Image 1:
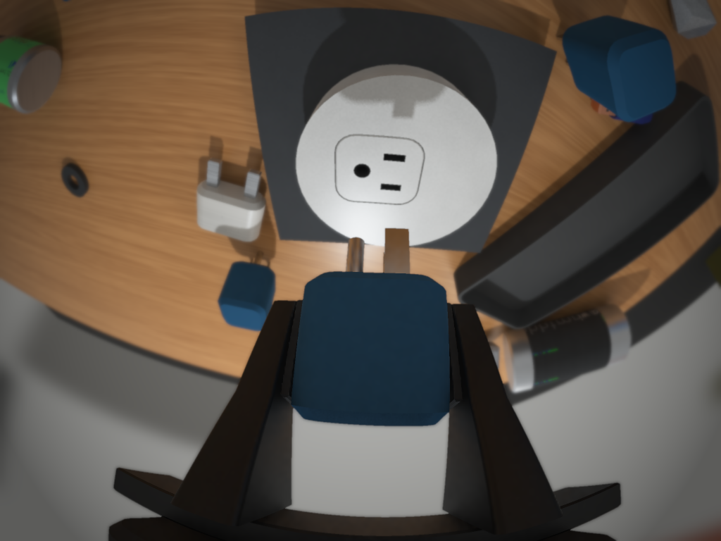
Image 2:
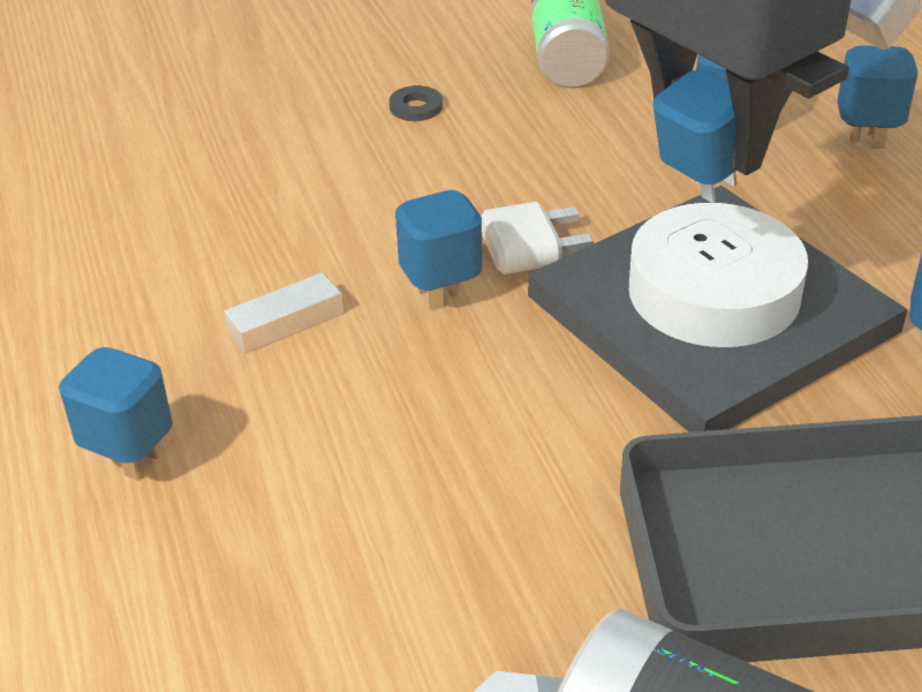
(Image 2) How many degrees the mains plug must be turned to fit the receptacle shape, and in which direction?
4° clockwise
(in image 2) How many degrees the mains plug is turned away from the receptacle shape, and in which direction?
4° counterclockwise
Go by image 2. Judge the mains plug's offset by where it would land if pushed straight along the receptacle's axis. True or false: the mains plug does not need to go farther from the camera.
False
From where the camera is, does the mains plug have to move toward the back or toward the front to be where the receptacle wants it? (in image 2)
back
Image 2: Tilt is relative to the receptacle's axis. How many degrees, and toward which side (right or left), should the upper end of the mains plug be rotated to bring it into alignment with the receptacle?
9° to the right
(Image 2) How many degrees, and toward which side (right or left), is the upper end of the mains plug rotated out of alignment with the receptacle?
9° to the left
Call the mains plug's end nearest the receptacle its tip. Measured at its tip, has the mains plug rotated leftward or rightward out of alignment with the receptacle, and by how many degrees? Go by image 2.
Rightward, 9°
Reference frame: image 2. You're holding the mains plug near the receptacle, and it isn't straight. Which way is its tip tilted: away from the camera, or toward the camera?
away
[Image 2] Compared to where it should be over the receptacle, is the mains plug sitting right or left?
left
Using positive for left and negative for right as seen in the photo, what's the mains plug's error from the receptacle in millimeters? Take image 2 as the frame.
+3 mm
